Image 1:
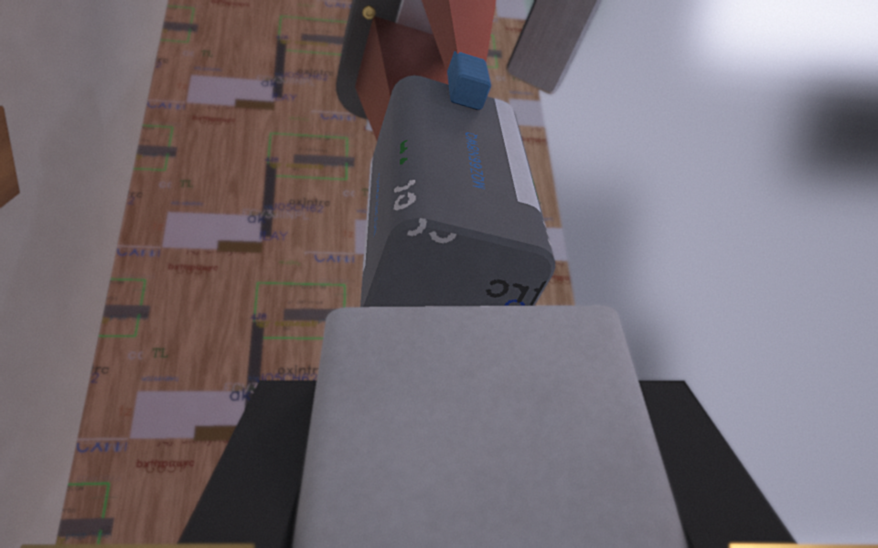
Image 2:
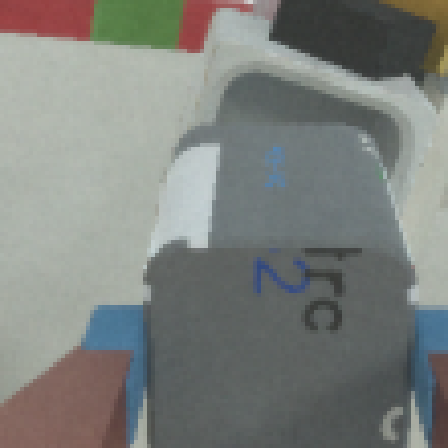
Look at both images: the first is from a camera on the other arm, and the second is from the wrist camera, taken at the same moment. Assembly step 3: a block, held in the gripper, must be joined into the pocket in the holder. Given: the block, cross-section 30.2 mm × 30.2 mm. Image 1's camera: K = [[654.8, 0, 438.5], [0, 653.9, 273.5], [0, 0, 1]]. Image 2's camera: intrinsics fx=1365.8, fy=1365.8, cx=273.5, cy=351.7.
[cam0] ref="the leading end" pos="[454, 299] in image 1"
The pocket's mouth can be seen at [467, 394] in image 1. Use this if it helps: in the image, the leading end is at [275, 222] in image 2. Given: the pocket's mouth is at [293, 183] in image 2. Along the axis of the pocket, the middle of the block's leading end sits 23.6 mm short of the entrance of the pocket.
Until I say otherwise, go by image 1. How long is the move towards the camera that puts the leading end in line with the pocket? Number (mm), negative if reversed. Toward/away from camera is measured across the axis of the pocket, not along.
3.8

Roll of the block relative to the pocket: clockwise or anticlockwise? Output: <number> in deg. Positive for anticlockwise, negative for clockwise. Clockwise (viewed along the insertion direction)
18

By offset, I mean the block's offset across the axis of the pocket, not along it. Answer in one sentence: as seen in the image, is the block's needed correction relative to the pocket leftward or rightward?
Its needed correction is rightward.

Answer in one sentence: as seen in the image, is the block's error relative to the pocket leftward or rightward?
Its error is leftward.

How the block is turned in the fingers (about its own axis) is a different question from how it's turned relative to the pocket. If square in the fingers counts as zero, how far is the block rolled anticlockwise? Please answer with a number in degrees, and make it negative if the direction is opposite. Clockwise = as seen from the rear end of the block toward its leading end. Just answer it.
0

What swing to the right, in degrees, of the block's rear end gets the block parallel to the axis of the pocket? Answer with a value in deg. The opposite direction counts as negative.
1

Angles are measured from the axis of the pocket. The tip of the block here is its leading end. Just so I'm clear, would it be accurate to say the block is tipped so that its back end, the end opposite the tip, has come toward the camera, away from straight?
No

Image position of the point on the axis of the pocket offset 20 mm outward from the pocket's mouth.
[461, 299]

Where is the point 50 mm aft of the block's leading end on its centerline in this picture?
[442, 155]

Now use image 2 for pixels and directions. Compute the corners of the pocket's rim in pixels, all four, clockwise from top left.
[233, 64], [413, 123], [350, 294], [176, 241]

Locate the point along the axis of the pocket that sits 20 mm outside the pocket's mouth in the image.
[301, 217]

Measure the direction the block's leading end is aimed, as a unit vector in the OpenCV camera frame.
[-0.01, -0.38, 0.92]

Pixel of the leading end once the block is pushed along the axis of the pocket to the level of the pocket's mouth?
[269, 182]

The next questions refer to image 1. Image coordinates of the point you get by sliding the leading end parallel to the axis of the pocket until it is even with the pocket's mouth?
[460, 409]

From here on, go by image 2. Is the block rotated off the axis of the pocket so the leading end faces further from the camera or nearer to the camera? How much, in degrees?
0°

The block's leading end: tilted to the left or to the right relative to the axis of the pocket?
Right

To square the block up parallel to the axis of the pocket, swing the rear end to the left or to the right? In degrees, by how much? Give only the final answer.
Right, 2°

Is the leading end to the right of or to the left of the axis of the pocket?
Left

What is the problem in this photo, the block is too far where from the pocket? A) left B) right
A
